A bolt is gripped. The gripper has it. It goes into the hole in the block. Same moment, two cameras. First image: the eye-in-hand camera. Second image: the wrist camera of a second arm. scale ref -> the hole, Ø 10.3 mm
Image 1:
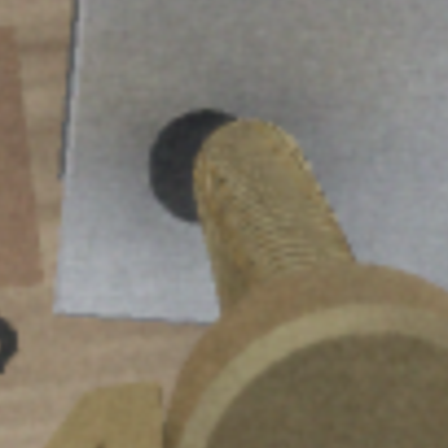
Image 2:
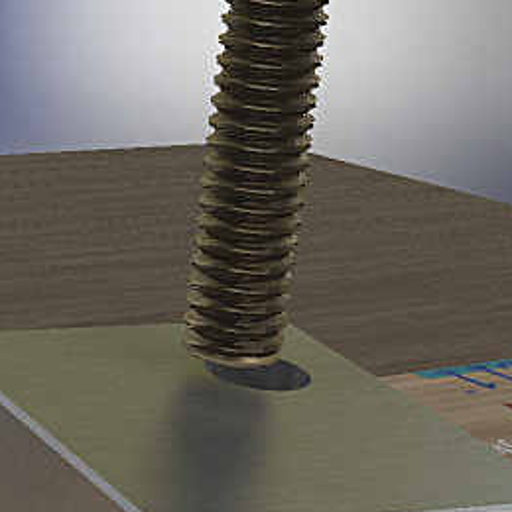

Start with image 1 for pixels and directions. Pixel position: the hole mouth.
(206, 167)
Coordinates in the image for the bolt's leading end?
(248, 173)
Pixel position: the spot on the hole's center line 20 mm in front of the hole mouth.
(216, 227)
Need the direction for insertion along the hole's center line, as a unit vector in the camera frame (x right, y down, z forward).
[-0.06, 0.00, 1.00]
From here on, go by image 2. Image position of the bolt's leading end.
(231, 351)
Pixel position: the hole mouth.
(257, 371)
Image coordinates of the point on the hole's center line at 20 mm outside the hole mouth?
(288, 173)
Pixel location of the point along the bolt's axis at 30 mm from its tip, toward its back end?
(270, 46)
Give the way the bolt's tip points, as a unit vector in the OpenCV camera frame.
[-0.08, 0.96, 0.26]
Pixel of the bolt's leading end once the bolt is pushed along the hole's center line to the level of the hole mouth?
(227, 374)
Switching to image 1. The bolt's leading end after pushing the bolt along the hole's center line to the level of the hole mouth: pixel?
(247, 166)
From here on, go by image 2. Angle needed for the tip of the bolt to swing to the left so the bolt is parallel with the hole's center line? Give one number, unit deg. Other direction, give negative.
1
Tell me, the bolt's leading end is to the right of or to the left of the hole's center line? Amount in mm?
Left, 2.8 mm
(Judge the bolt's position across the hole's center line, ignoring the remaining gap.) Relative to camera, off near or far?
Near
